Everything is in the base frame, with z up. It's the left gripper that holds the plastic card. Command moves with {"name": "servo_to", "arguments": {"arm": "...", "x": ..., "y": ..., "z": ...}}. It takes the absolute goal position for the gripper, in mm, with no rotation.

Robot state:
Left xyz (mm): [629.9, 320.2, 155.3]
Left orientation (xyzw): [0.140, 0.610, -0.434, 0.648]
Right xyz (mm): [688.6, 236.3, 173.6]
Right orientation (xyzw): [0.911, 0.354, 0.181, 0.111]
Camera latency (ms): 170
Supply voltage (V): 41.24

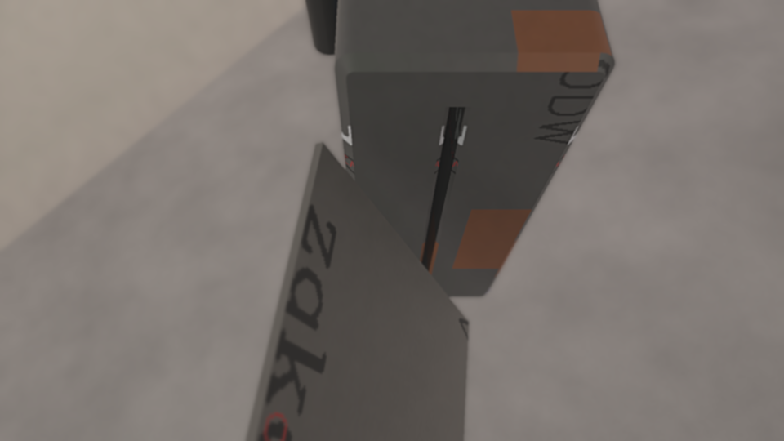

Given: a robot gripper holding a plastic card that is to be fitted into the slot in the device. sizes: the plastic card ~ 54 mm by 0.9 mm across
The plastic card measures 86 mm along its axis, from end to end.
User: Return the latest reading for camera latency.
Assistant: 170 ms
